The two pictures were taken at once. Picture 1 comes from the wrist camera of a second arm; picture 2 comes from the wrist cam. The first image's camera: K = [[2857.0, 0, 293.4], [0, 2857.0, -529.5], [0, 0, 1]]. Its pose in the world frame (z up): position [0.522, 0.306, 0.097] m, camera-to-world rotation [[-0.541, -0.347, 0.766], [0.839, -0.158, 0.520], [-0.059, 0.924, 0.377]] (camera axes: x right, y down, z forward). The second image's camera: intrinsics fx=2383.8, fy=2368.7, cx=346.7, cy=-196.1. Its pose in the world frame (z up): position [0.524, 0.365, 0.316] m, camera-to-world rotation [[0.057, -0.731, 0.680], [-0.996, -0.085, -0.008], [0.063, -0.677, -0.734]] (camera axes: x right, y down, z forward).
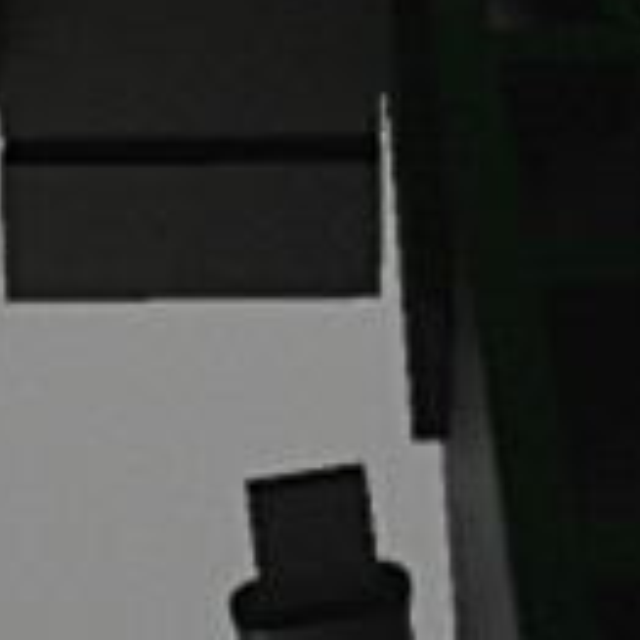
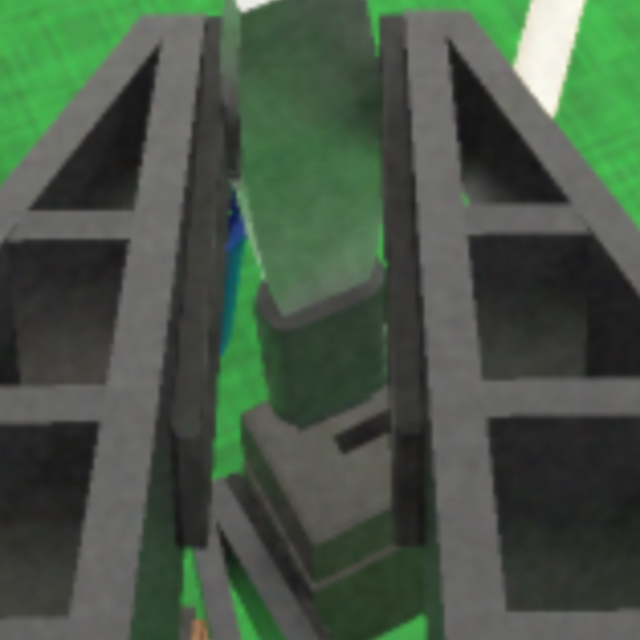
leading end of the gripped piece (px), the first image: (305, 478)
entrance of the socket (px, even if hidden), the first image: (195, 222)
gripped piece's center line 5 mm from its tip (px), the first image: (318, 581)
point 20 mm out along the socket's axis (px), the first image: (201, 605)
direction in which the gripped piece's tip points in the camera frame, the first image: [-0.11, -0.96, -0.26]
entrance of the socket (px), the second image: (373, 428)
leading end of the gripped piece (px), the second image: (332, 408)
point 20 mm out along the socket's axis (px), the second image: (380, 281)
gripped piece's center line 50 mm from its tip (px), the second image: (300, 69)
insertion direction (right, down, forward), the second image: [-0.02, 0.65, 0.76]
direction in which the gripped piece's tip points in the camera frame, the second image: [0.02, 0.52, 0.85]
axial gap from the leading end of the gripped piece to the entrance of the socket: 11 mm
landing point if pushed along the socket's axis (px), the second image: (330, 484)
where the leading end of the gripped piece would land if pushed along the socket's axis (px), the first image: (306, 255)

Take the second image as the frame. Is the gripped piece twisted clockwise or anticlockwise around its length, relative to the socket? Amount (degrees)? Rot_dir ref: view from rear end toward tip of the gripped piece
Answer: clockwise, 5°

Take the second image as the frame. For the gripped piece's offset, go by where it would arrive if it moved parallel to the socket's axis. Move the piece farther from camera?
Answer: Yes

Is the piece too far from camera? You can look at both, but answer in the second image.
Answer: No

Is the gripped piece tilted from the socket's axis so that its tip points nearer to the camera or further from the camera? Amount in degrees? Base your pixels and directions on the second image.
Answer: further, 9°

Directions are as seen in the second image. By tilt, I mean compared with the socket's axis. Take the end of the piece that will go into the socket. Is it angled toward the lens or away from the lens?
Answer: Away from the lens

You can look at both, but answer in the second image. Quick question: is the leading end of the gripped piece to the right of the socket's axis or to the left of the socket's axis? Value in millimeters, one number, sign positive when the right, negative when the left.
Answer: -3

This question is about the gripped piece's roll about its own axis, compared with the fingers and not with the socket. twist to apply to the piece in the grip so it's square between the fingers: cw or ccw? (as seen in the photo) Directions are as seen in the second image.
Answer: cw

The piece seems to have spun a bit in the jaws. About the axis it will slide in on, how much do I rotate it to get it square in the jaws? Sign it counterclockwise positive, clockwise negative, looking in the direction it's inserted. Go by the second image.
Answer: -23°

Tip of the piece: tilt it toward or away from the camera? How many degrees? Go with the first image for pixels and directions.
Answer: Toward, 7°

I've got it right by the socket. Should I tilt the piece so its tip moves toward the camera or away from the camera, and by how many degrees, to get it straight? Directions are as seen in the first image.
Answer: Tip toward the camera, 7°

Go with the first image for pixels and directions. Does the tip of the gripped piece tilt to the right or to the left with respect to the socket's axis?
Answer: left

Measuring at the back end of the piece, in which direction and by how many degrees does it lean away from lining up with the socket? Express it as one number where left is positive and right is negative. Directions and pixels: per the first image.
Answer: -6°
